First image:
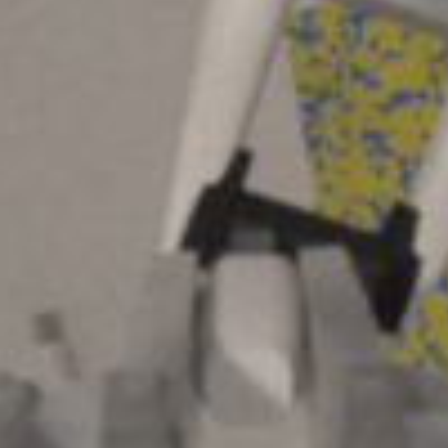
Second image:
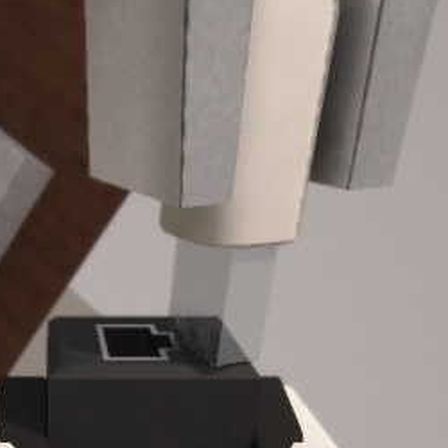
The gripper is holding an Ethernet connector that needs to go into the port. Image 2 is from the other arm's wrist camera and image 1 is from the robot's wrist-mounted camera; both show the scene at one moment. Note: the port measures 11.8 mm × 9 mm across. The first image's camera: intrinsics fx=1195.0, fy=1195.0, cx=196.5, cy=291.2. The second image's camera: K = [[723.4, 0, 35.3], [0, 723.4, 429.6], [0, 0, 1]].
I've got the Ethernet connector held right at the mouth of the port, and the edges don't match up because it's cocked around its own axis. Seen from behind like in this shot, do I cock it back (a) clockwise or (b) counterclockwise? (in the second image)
a
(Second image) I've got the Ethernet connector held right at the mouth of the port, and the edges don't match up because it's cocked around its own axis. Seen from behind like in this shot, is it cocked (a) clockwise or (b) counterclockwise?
b
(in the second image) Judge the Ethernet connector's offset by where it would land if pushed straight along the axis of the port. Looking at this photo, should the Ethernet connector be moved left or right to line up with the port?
It should be moved left.
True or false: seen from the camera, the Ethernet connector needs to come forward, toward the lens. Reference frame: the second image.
False
